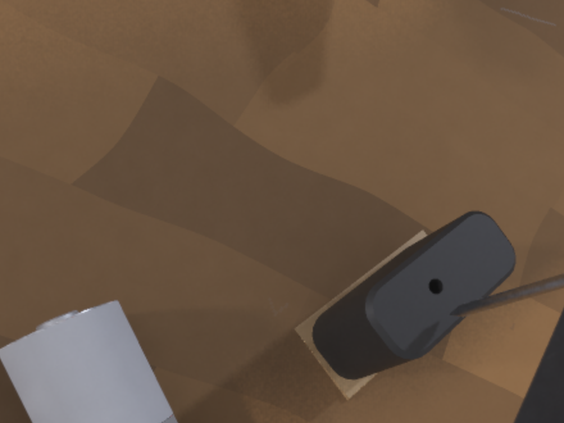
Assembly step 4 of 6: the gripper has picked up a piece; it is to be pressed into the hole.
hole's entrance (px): x=435, y=286
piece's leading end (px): x=450, y=314
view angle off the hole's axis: 30.0°
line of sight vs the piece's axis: 40.5°
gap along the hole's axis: 2.1 mm
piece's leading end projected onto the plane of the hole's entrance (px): x=445, y=316
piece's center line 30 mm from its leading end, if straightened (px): x=518, y=285
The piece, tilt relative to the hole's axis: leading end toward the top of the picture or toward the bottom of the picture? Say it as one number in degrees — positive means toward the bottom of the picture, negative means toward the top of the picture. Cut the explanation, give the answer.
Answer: -4.4
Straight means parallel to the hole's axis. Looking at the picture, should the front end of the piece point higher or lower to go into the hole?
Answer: lower
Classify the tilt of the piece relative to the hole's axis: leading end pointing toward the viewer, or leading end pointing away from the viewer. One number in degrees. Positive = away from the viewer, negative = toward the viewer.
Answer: -10.0
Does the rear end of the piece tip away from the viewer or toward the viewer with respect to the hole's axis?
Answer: away
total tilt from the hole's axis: 10.9°
